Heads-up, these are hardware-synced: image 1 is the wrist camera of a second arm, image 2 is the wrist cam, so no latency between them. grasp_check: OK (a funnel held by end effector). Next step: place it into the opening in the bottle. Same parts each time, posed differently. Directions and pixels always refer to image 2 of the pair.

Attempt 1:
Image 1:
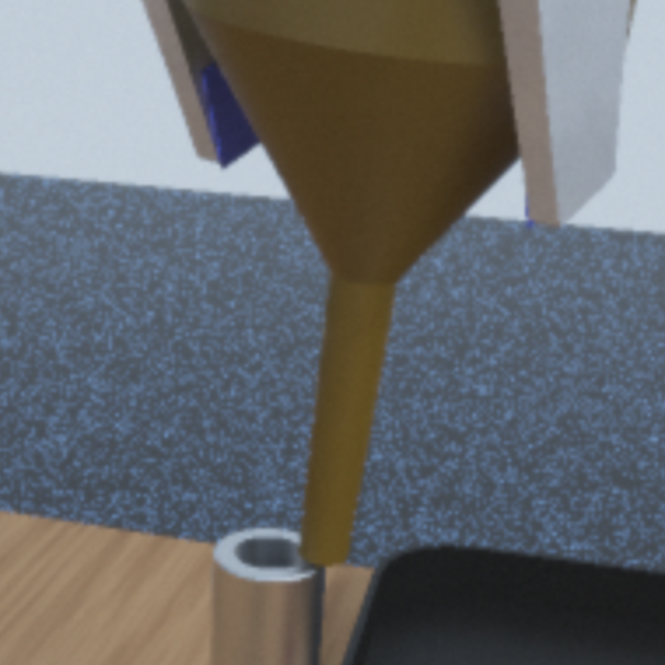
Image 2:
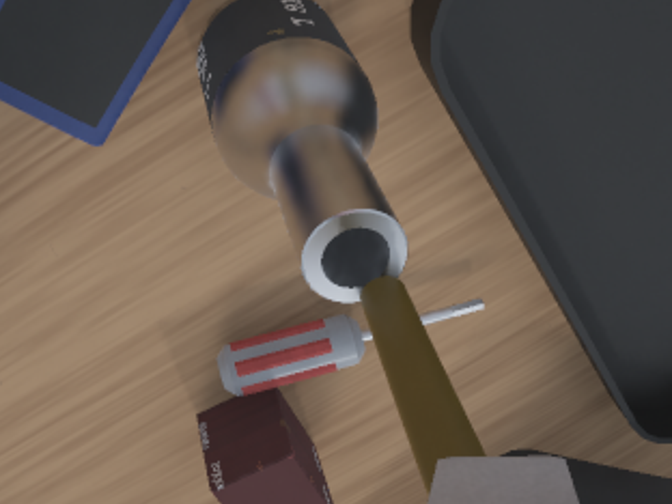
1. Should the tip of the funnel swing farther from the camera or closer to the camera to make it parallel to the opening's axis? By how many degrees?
5° farther
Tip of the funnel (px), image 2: (382, 294)
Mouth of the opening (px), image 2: (355, 258)

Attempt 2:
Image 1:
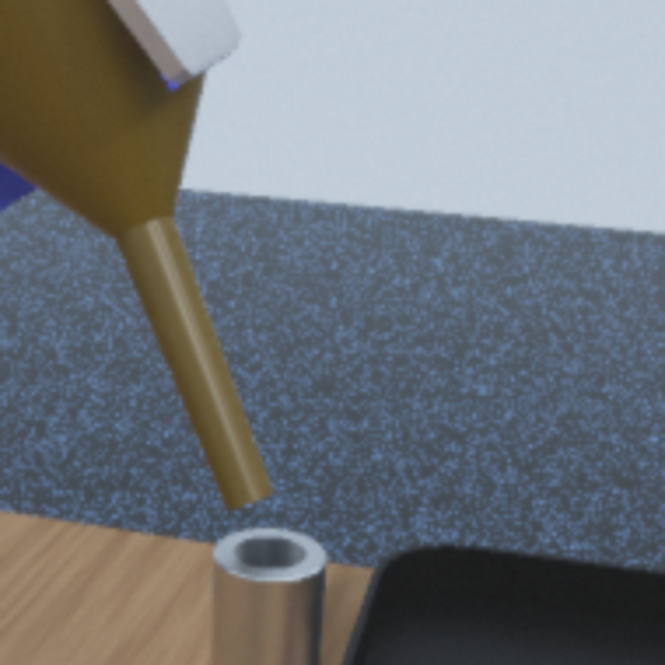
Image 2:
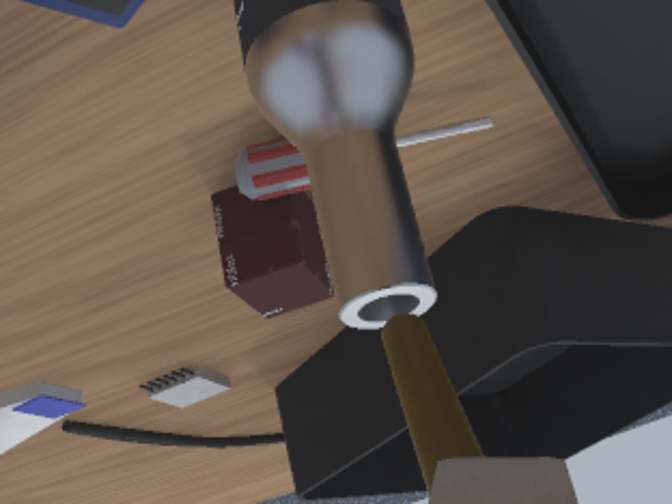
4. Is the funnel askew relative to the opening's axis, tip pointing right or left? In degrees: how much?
3° left
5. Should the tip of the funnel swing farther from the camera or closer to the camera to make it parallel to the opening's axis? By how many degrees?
30° closer
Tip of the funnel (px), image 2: (403, 331)
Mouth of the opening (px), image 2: (388, 308)

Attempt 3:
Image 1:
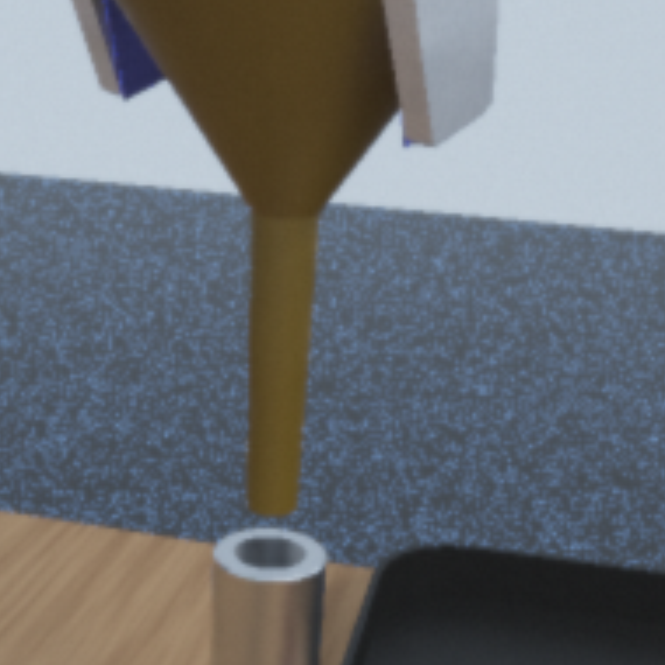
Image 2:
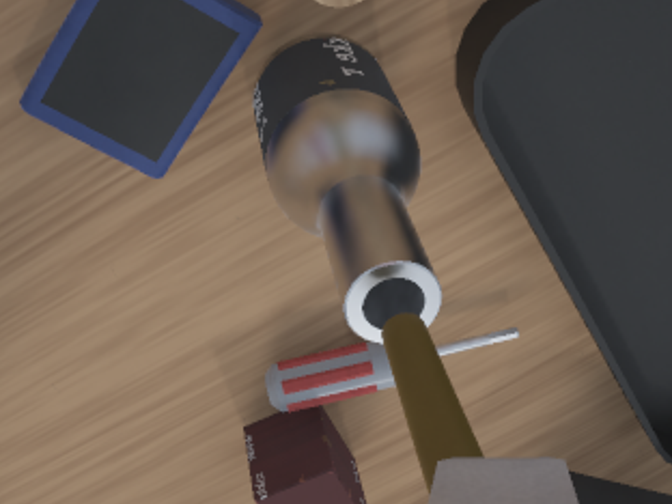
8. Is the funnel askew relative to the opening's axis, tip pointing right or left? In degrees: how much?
0°
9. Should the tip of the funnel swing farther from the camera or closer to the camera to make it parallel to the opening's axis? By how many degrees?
0°
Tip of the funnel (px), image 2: (403, 331)
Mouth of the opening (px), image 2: (393, 304)

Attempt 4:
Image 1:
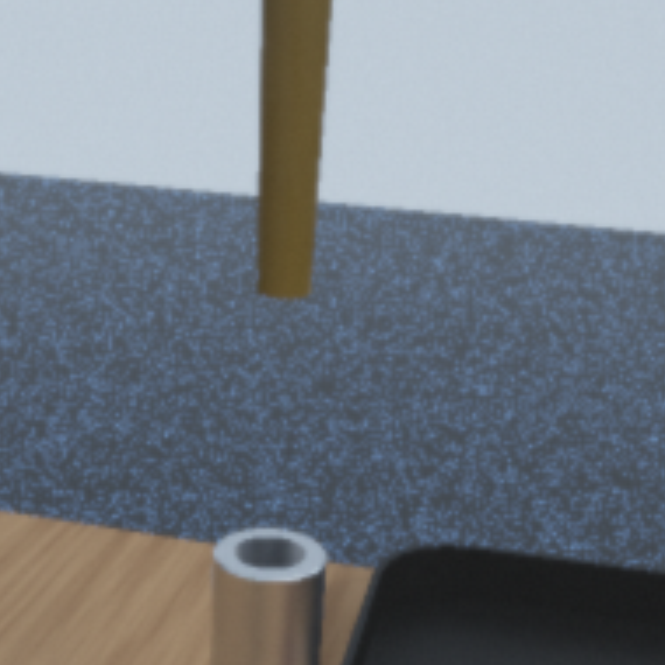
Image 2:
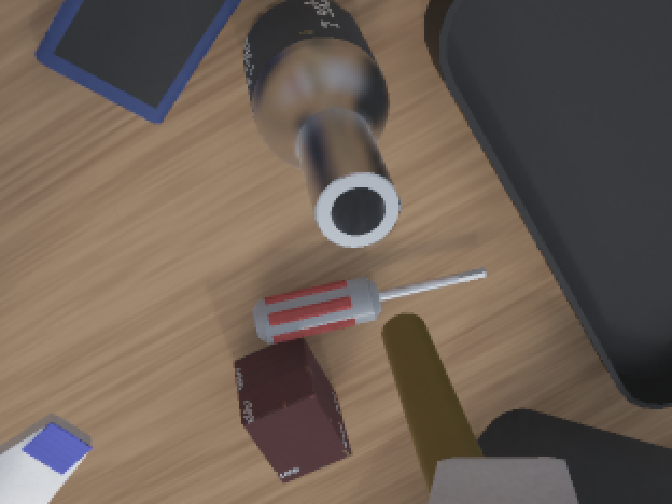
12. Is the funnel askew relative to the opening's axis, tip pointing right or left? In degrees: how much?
0°
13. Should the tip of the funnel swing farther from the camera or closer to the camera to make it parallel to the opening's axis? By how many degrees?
0°
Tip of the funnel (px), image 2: (403, 331)
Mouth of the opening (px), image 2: (358, 211)

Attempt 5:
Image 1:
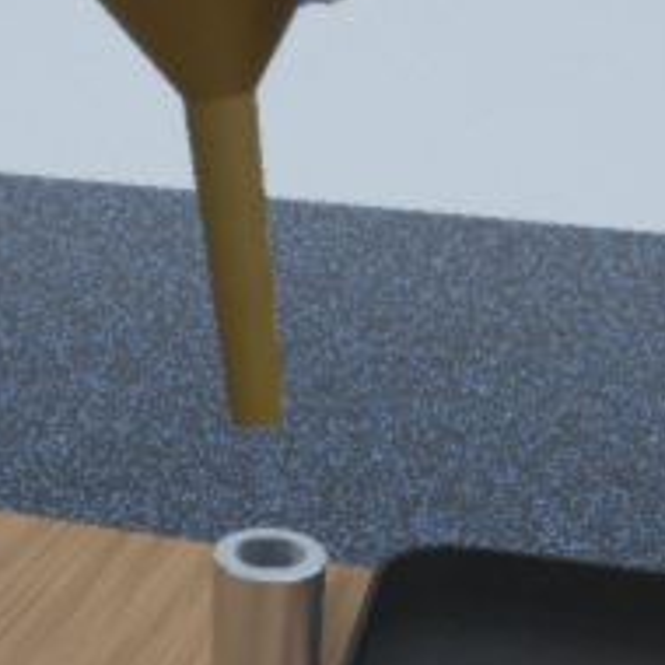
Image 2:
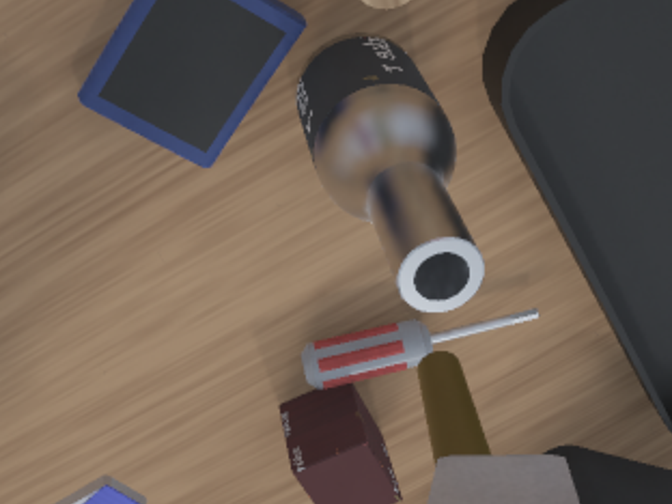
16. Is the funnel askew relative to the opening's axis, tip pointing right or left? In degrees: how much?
4° right
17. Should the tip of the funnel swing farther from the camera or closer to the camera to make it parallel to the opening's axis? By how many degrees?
7° closer
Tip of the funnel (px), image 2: (439, 369)
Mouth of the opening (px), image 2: (441, 277)

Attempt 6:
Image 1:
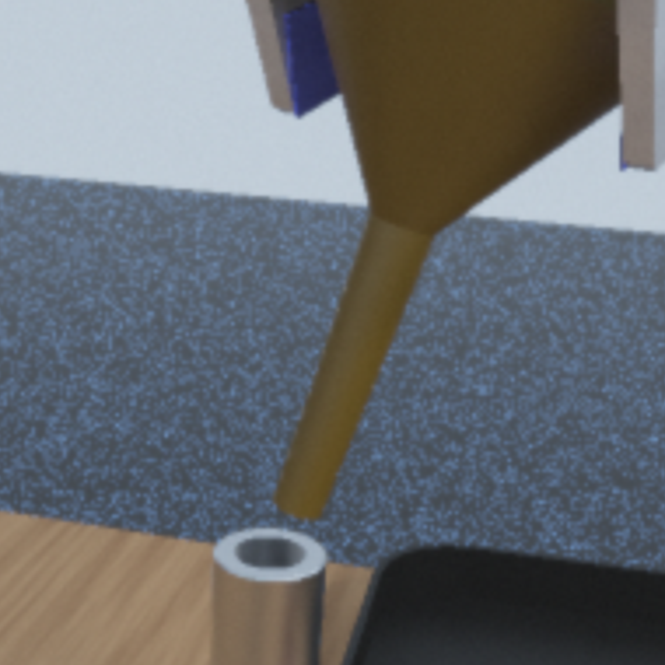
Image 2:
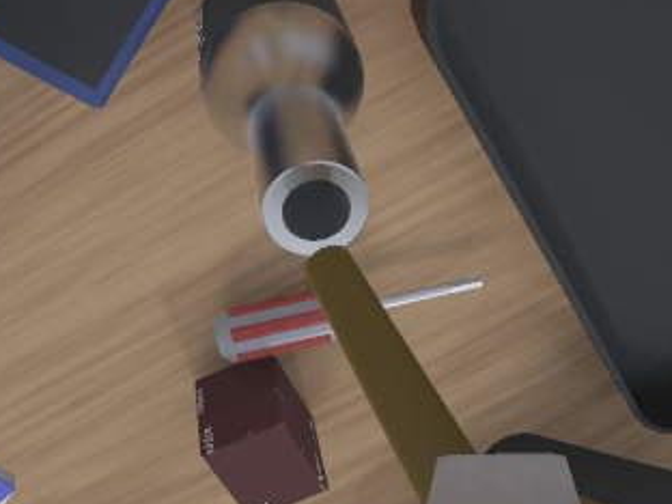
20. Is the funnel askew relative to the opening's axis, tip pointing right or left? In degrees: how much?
10° left
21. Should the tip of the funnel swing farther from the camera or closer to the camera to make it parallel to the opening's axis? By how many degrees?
13° farther
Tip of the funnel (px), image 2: (327, 264)
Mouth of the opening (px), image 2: (316, 210)
